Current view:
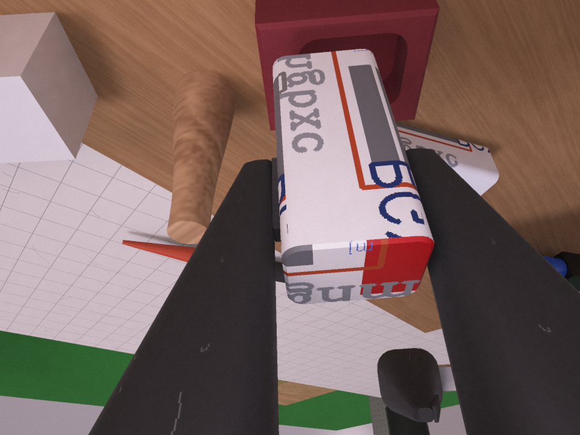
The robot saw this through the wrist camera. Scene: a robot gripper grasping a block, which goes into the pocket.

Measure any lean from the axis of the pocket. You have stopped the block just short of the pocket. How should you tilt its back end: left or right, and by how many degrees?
Left, 2°
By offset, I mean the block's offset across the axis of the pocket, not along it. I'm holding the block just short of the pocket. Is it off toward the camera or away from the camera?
It's off toward the camera.
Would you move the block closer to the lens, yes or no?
No
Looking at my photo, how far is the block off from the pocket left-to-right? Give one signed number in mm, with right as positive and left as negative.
-8 mm
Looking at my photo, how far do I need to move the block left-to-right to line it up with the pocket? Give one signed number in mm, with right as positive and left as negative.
+8 mm
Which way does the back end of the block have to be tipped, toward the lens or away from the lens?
Away from the lens
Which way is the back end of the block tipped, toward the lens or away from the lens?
Toward the lens
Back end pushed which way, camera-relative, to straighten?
Away from the camera.
